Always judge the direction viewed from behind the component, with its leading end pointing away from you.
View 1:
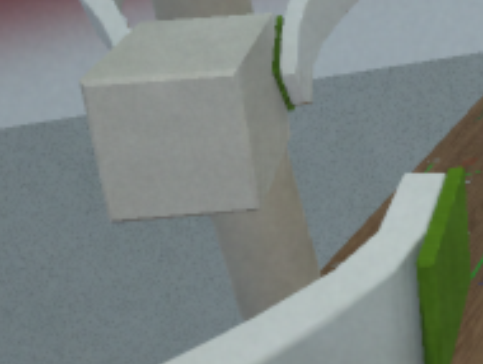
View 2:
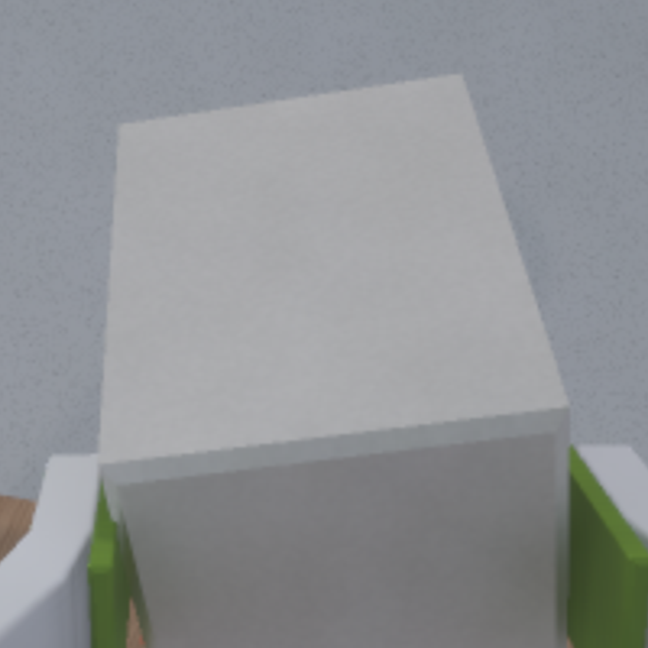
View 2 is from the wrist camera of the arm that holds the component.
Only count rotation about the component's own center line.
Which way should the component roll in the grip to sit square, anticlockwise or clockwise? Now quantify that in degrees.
Clockwise, 8 degrees
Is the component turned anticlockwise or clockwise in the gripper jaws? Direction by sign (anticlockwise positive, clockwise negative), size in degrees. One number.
8
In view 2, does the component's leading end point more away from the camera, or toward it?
Away
